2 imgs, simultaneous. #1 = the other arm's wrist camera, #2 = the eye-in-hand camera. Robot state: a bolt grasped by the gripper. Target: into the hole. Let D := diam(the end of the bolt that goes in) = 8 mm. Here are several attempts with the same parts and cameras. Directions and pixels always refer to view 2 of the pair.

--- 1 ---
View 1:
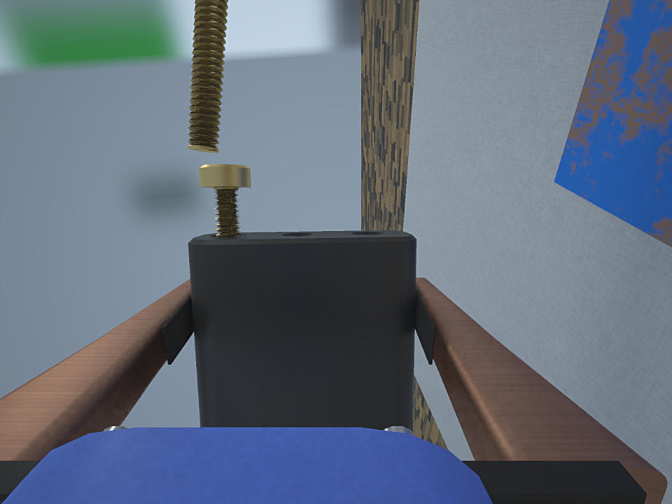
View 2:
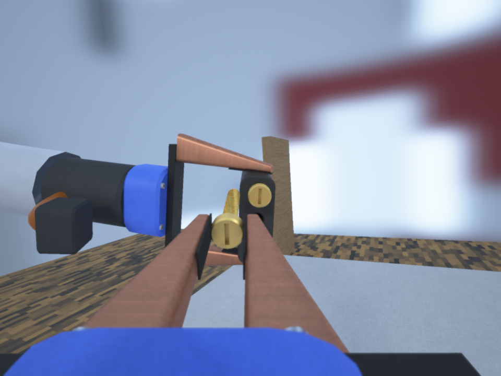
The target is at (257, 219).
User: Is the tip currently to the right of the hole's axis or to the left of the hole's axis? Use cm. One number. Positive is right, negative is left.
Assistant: -1.59
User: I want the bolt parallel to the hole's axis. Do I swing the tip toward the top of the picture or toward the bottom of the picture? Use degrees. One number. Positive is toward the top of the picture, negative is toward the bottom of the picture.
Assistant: -6.7
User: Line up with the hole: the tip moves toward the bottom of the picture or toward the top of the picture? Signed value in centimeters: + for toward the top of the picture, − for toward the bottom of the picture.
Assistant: -2.42
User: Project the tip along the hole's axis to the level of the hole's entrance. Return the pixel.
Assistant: (235, 187)

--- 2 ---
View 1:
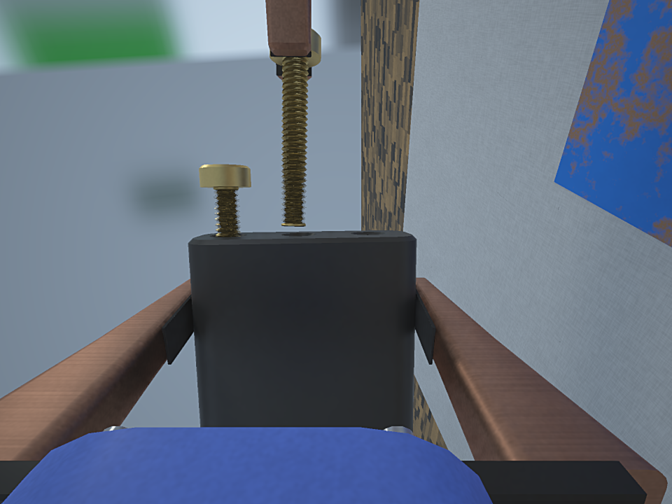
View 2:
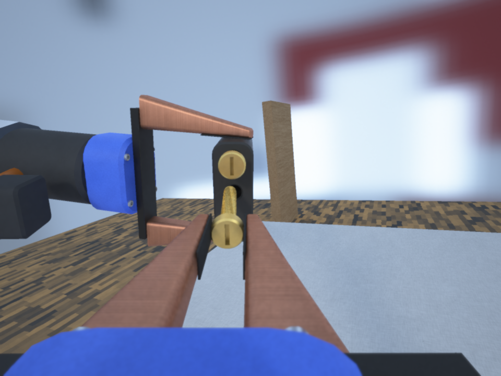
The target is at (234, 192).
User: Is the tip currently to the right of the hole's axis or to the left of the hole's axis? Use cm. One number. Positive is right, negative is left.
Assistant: -0.28
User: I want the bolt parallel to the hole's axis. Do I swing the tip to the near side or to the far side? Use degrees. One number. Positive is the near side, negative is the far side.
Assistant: -1.5
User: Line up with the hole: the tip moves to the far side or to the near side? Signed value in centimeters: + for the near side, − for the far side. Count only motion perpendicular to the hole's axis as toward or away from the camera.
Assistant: -0.10
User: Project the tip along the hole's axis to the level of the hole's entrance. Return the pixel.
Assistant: (230, 190)

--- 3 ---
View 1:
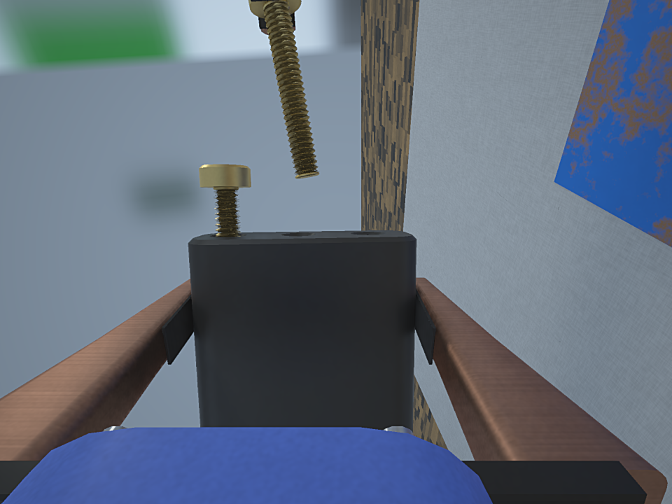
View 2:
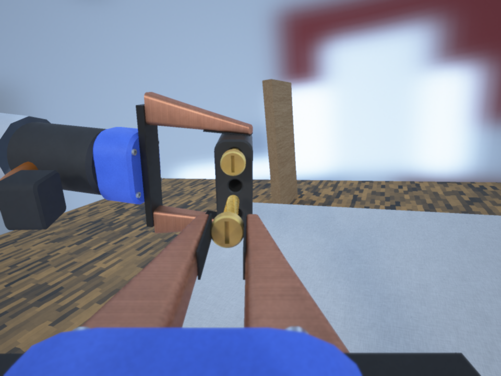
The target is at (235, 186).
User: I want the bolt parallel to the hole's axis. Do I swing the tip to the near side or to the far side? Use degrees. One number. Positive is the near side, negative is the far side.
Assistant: 9.4
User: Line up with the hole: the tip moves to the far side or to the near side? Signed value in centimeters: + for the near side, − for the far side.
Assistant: 0.31
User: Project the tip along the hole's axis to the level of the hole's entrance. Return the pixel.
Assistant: (234, 190)

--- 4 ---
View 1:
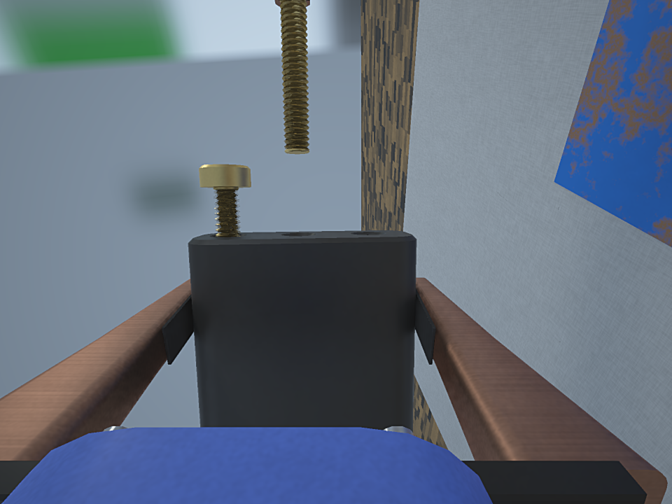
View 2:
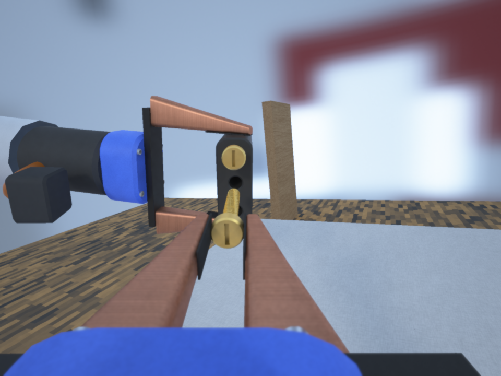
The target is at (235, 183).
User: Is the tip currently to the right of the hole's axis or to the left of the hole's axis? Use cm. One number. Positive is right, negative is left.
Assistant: 0.00
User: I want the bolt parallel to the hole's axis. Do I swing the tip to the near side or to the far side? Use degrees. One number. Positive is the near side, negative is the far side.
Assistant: 0.0
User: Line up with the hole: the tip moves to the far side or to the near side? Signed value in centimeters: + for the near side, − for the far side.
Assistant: 0.00
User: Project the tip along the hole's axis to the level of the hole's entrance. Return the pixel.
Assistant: (235, 183)
